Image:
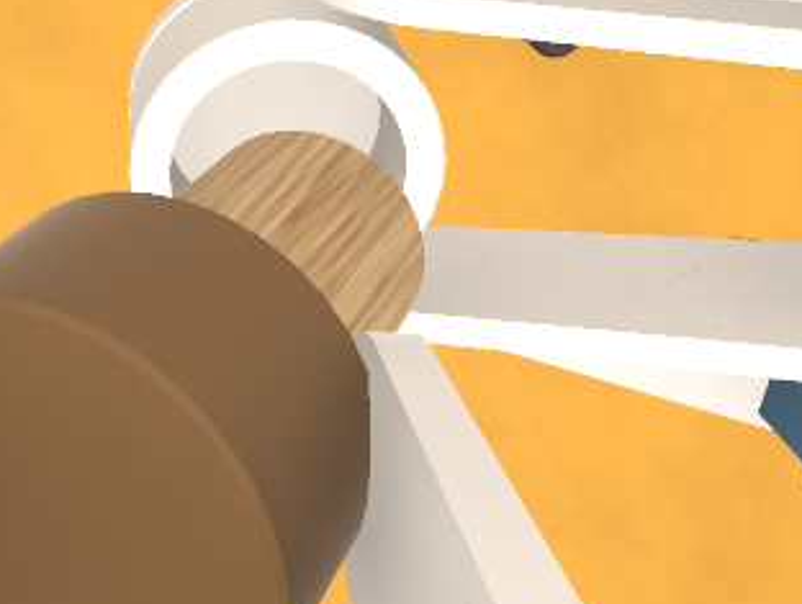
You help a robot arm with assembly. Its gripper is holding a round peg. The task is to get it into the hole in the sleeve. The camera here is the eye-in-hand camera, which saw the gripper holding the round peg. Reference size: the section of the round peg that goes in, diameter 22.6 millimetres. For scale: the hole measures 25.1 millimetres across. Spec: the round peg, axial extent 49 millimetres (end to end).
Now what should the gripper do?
Tilt the round peg's back end 26 degrees right and 10 degrees away from the camera, pivoting on its leading end. Then push it straight in.

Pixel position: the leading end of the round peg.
[306, 244]

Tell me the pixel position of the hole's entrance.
[287, 172]

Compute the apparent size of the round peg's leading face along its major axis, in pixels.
242

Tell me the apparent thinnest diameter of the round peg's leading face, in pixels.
204

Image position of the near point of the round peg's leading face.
[282, 130]

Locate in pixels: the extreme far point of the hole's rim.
[316, 272]

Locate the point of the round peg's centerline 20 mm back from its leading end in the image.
[221, 338]

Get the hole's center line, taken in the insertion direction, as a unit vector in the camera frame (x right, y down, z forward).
[0.00, -0.38, 0.92]

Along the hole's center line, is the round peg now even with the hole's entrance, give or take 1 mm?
No

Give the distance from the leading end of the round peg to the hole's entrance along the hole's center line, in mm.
17.2

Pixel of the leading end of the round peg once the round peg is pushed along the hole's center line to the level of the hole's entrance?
[285, 170]
